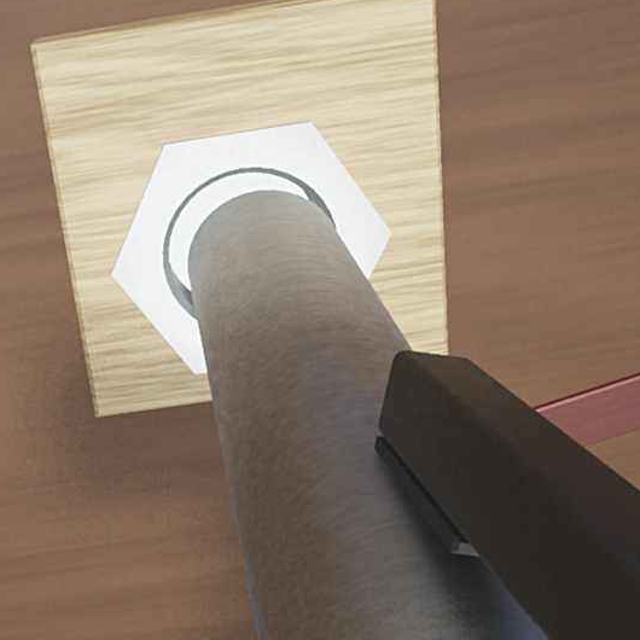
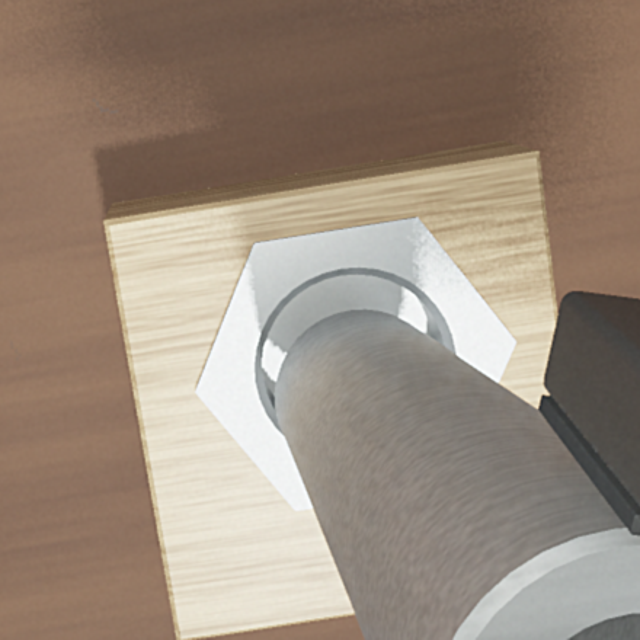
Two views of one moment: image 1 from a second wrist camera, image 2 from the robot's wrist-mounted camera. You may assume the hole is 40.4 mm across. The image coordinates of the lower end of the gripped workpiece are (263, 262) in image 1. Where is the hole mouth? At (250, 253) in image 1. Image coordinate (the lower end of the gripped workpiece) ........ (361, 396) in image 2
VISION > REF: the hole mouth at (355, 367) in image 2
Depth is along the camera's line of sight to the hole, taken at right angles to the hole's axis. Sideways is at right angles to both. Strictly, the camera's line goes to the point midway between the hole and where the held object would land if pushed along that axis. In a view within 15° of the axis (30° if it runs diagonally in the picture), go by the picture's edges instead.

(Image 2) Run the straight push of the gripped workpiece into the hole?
Not yet. Swing the gripped workpiece's rear end 3 deg left and 5 deg farther from the camera, pivoting on its leading end. Move the gripped workpiece 1.7 mm right and 1.5 mm closer to the camera. Then slide it straight in.
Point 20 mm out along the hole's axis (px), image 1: (264, 278)
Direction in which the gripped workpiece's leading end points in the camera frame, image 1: [0.02, -0.42, 0.91]
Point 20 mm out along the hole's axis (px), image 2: (370, 395)
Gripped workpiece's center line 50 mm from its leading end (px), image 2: (415, 462)
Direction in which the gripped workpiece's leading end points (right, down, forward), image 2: [-0.02, -0.05, 1.00]
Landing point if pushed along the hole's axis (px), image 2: (351, 376)
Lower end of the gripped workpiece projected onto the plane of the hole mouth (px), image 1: (253, 245)
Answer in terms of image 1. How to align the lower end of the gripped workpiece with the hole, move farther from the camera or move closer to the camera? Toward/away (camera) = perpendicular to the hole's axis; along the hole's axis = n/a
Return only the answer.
Farther
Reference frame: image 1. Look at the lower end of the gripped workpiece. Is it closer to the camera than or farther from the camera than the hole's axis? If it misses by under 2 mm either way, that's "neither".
neither
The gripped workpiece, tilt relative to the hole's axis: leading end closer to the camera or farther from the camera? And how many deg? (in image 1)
Closer, 5 deg
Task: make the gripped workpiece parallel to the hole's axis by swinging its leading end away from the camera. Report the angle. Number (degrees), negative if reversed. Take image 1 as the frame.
+5
